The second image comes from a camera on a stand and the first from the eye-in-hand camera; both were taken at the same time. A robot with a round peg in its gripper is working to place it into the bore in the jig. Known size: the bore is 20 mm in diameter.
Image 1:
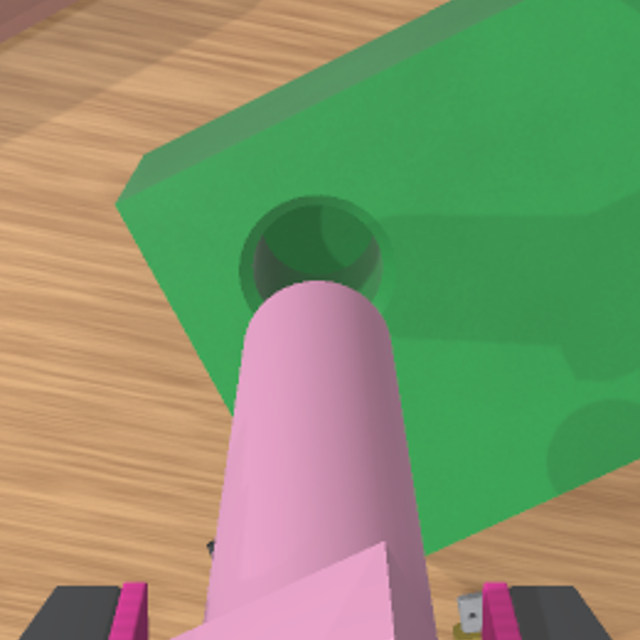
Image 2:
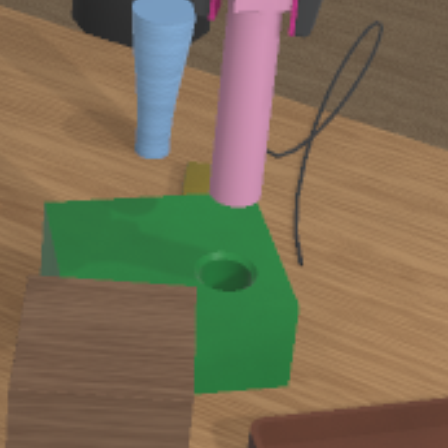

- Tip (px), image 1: [317, 352]
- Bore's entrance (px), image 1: [317, 271]
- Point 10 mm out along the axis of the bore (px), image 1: [317, 291]
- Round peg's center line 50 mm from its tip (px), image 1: [318, 529]
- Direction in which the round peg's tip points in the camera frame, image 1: [0.00, -0.24, 0.97]
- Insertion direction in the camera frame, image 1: [0.00, -0.24, 0.97]
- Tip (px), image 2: [235, 191]
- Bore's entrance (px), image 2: [225, 271]
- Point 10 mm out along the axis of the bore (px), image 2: [228, 249]
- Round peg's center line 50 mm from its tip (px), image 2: [248, 72]
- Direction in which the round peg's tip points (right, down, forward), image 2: [-0.10, 0.90, 0.42]
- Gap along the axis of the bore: 35.1 mm
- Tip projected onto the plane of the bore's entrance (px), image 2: [226, 270]
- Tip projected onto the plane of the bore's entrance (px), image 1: [317, 274]
